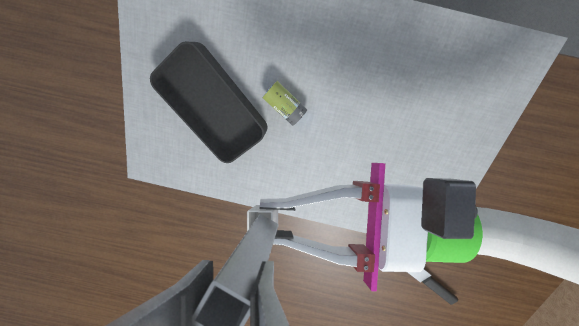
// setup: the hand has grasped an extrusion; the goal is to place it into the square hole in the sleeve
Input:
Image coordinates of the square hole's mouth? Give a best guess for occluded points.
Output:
(259, 223)
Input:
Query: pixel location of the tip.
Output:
(263, 228)
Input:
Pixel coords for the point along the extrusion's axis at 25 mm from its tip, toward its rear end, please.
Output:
(259, 237)
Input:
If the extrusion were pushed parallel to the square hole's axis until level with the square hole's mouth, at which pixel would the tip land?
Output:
(264, 227)
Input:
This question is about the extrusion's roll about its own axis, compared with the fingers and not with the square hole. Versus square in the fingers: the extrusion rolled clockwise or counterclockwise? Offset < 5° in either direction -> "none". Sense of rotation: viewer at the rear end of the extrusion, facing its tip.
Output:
clockwise
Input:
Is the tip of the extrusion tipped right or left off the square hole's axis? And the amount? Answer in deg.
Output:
5° left
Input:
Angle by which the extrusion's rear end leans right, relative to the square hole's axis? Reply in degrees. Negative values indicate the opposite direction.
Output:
+5
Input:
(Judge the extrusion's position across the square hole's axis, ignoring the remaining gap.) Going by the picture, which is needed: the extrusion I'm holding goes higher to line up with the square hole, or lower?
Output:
higher
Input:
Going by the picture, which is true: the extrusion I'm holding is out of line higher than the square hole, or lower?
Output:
lower
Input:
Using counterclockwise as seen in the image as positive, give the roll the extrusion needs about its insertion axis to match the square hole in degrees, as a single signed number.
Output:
30
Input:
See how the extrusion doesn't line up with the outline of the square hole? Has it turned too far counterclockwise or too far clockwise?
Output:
clockwise
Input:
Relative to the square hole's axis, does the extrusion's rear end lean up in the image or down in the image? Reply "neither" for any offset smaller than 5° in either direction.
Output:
neither
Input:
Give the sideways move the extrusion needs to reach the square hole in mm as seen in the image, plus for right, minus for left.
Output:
-4.4 mm
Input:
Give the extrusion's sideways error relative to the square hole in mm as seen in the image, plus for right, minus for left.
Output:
+4.4 mm
